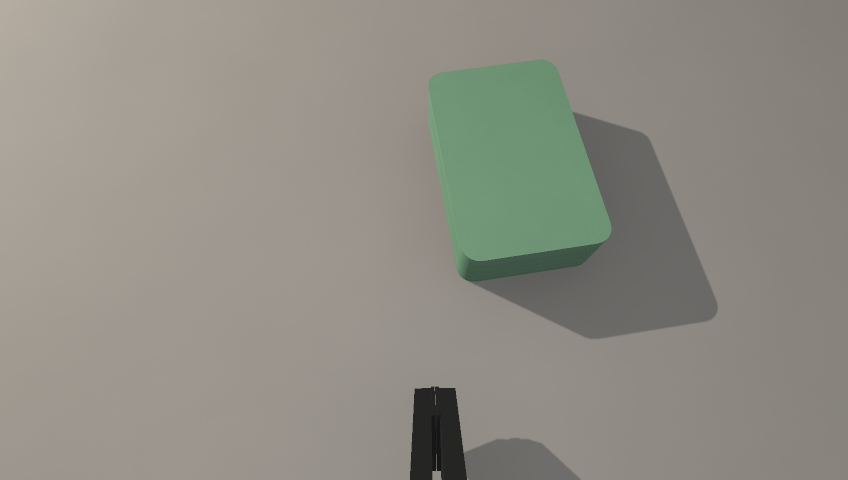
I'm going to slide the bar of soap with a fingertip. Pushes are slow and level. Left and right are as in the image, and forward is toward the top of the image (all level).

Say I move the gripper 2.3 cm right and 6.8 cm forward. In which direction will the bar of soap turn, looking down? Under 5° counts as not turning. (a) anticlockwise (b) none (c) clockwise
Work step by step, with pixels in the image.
The push goes from (435, 412) to (490, 233).
In the image, it goes mostly up.
The center of mass is at (507, 167).
The push's line passes through the center of mass.
Pushing up, through the center of mass, slides it with almost no turn.
Answer: b

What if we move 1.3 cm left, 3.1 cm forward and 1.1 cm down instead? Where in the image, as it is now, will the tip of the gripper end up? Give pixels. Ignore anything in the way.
(400, 328)

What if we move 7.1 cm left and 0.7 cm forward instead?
(236, 390)
